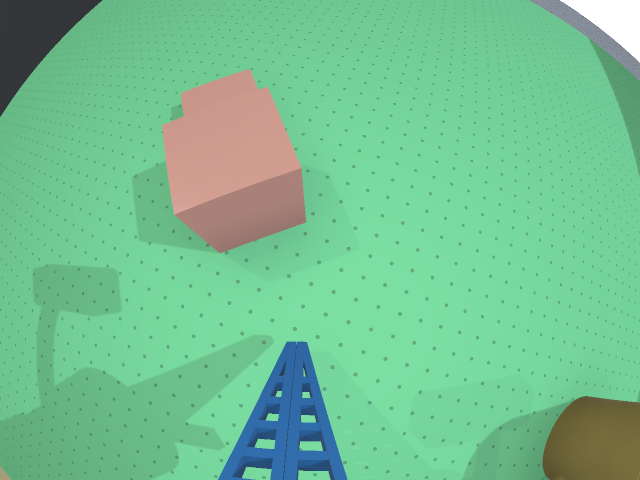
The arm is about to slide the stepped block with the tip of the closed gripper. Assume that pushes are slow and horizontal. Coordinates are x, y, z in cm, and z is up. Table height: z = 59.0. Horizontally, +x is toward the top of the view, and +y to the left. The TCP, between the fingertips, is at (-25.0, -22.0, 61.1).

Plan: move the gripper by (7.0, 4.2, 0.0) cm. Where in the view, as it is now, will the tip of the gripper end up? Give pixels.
(220, 203)

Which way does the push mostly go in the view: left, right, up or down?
up

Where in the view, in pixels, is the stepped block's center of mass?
(234, 156)

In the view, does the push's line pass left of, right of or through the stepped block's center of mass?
Left of it

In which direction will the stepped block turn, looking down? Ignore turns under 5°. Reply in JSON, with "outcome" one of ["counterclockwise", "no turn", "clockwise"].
{"outcome": "clockwise"}
